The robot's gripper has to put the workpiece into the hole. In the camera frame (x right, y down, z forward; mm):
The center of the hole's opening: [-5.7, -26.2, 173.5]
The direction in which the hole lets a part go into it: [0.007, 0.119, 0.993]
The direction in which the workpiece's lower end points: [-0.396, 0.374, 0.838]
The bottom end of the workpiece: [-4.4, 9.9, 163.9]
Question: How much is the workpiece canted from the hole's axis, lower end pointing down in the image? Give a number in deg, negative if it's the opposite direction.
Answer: 16

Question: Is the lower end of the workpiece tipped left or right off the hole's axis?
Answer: left

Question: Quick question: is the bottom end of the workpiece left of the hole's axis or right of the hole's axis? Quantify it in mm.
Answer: 1.4 mm right

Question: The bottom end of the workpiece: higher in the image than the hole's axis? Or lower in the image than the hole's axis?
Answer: lower
